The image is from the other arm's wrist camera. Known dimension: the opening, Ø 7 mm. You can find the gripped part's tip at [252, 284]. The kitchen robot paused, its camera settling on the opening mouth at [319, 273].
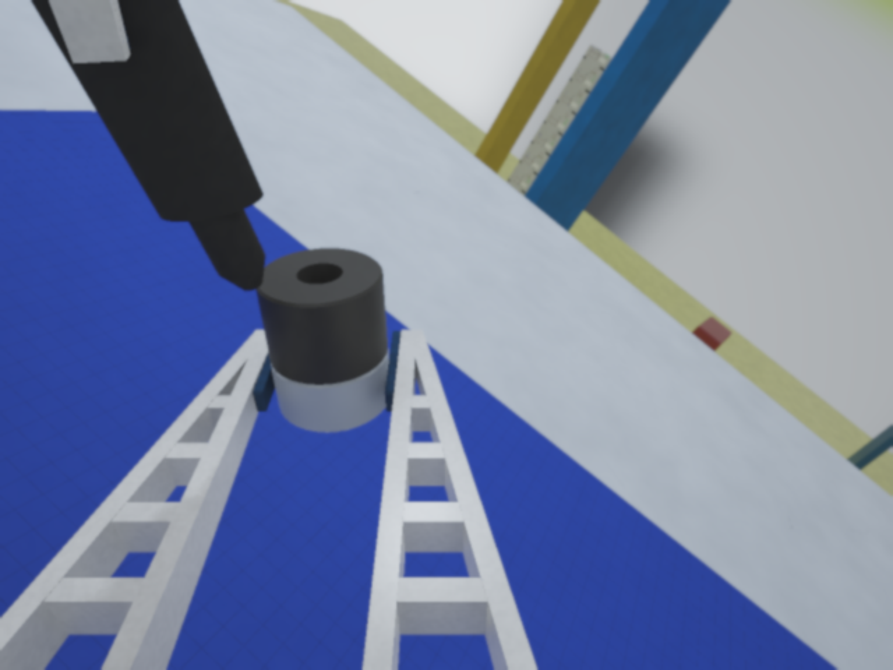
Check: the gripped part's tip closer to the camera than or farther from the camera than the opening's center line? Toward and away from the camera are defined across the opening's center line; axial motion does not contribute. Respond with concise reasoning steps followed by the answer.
Tip at [252, 284], opening at [319, 273]
Gap along the axis ≈ 2.2 mm
Pushed straight in, it lands at [255, 298]
Its miss has a component of 15.9 px closer to the camera
Scale that way ≈ 3.18 px/mm
Offset = 15.9 / 3.18 = 5.0 mm
Final answer: closer

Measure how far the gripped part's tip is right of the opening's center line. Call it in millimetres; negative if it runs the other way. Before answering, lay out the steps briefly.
Tip at [252, 284], opening at [319, 273]
Gap along the axis ≈ 2.2 mm
Pushed straight in, it lands at [255, 298]
Its miss has a component of 67.8 px left
Scale that way ≈ 7.08 px/mm
Offset = 67.8 / 7.08 = 9.6 mm
Final answer: -9.6

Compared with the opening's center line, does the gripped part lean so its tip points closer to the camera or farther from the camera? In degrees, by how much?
farther, 8 deg

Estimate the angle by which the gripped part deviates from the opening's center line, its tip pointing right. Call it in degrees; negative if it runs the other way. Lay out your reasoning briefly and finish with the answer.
Tip at [252, 284]
30 mm back along its center line: [137, 62]
If it were straight, that would be at [203, 44]
The difference has a component of 64.7 px left
At about 10.02 px/mm, that's 64.7 / 10.02 = 6.5 mm
Its rear end leans asin(6.5 / 30) = 13° that way, so its tip points right
Final answer: 13

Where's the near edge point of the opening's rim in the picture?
[322, 283]

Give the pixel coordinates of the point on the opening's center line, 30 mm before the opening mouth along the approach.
[291, 55]

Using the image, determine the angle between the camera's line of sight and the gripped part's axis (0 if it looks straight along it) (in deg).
57 deg

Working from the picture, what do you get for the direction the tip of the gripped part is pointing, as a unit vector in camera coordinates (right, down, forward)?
[0.17, 0.70, 0.69]

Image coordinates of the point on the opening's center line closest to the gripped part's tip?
[318, 260]
